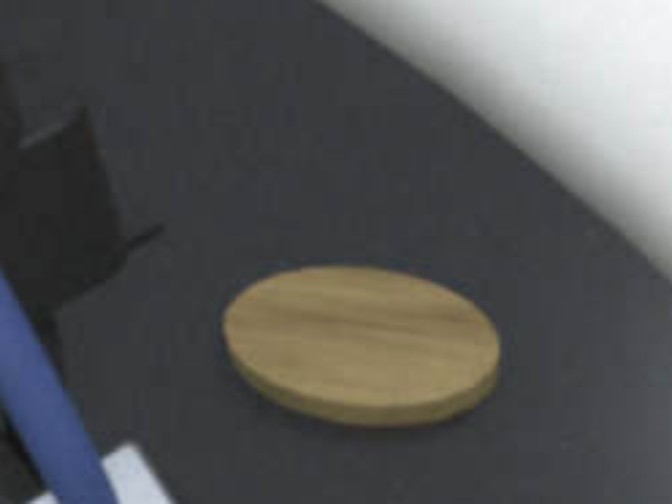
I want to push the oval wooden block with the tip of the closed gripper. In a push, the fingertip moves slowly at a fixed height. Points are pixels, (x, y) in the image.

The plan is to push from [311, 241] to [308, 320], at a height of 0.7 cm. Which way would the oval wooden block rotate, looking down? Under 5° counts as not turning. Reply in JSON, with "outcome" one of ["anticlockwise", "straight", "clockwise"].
{"outcome": "anticlockwise"}
